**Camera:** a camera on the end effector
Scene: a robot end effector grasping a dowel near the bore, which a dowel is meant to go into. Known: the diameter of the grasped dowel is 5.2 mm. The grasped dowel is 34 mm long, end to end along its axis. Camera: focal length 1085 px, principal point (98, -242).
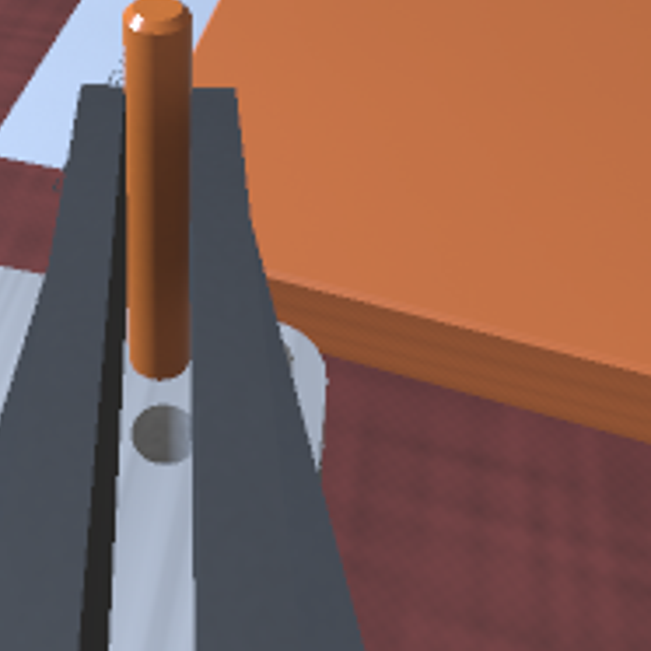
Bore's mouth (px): (164, 433)
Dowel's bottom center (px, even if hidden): (159, 360)

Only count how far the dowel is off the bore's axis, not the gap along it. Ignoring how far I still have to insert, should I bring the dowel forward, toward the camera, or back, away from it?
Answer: I should bring it forward.
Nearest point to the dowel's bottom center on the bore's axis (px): (164, 377)

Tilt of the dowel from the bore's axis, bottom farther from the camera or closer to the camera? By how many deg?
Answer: 0°
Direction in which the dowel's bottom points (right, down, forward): [0.02, 0.95, 0.31]
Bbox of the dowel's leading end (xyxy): [137, 342, 181, 379]
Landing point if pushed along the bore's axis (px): (159, 416)
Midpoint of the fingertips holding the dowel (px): (159, 136)
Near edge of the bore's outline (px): (164, 465)
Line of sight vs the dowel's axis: 43°
